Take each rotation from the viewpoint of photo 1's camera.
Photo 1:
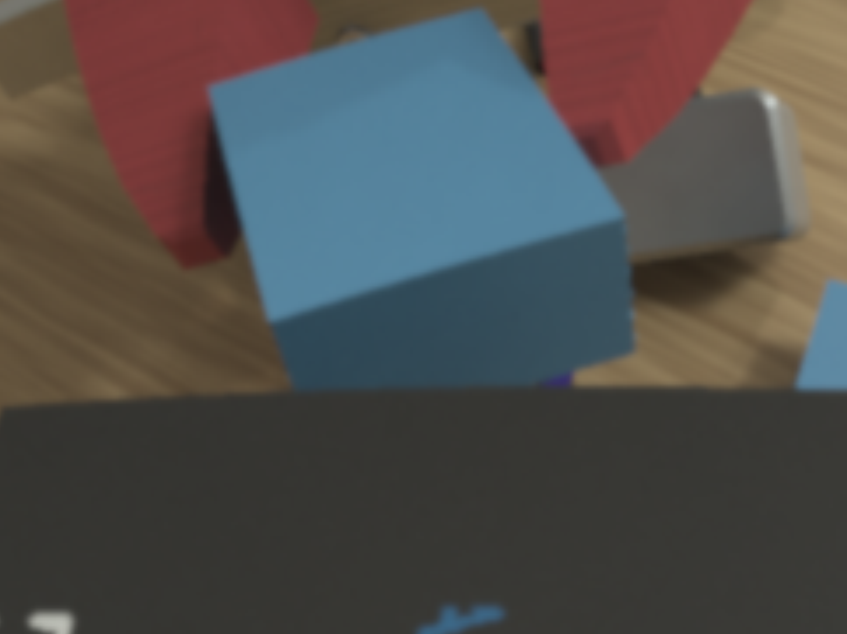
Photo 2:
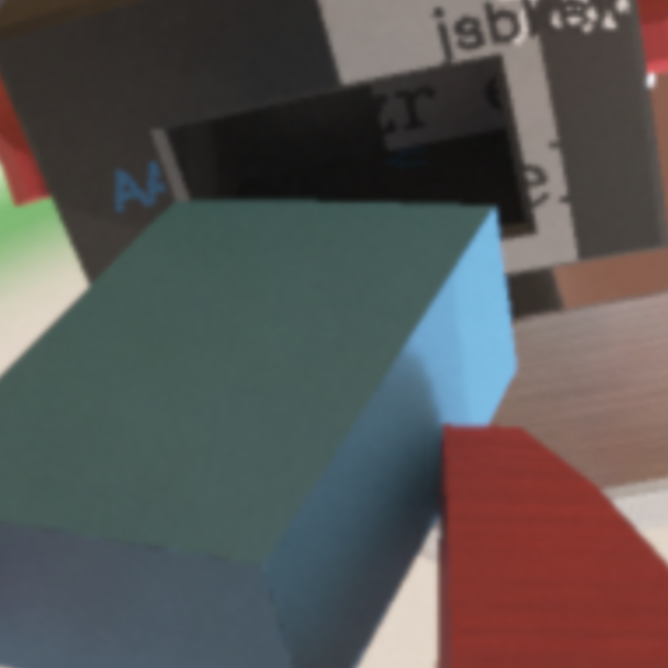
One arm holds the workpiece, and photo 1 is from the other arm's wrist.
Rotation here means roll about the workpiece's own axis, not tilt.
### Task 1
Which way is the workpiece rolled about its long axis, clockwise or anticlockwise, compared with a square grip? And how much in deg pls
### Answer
Clockwise, 11.6 degrees
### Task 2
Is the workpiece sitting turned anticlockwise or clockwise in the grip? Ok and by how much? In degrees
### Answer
Clockwise, 11.6 degrees
